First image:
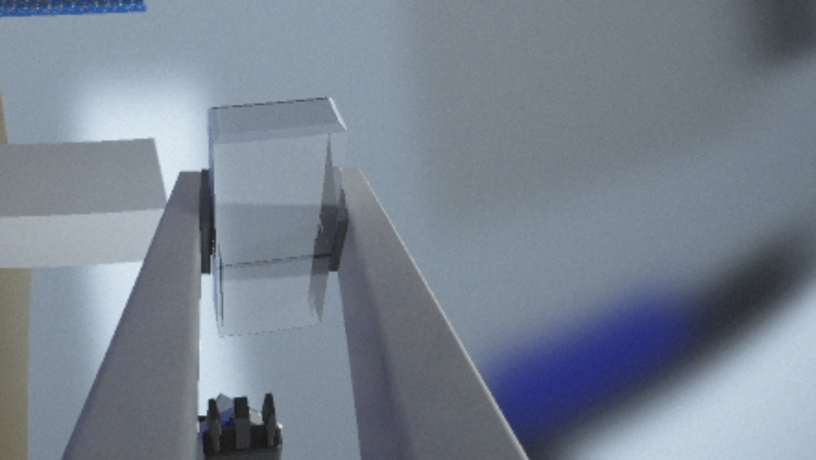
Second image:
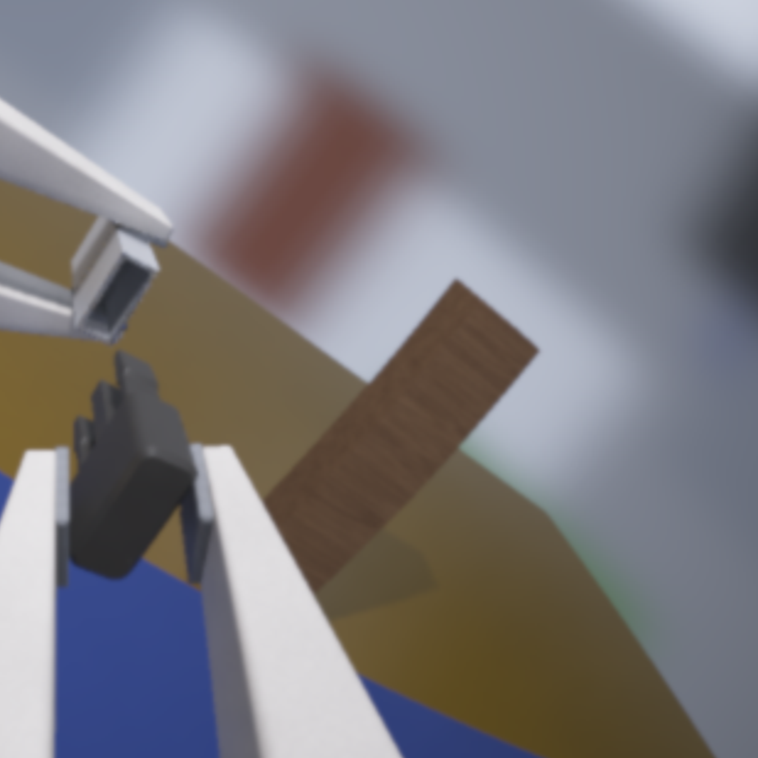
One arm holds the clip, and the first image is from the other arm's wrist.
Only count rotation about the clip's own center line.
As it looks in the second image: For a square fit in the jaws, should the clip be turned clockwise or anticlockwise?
anticlockwise

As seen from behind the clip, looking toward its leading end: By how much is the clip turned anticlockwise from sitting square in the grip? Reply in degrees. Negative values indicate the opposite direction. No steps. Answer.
-29

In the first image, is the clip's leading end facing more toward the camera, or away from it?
toward

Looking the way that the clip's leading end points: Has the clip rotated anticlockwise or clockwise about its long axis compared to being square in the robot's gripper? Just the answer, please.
clockwise
